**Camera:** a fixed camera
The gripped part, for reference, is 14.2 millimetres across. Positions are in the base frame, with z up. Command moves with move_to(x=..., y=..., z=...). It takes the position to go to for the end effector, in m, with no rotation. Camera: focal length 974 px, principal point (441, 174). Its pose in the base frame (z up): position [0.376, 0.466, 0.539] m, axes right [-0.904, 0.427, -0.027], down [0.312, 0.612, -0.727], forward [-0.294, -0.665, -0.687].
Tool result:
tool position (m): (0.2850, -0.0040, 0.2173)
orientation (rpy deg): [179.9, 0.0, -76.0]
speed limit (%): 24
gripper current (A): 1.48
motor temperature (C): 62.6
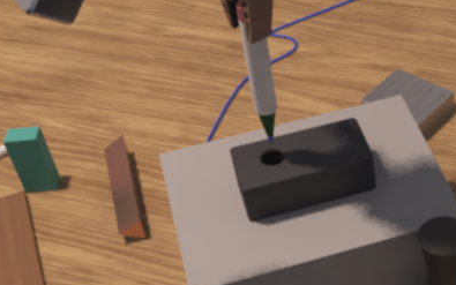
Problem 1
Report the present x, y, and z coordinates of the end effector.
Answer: (0.2850, -0.0040, 0.2173)
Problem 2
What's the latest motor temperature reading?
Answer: 62.6 C
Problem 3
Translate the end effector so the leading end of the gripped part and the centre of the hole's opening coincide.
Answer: move_to(x=0.2866, y=-0.0010, z=0.2087)
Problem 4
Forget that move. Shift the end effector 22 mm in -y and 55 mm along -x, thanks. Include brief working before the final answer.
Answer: Now at (0.2850, -0.0040, 0.2173)
Move by (-0.0550, -0.0220, 0.0000)
x: 0.2850 - 0.0550 = 0.2300
y: -0.0040 - 0.0220 = -0.0260
z: 0.2173 + 0.0000 = 0.2173
Final answer: move_to(x=0.2300, y=-0.0260, z=0.2173)
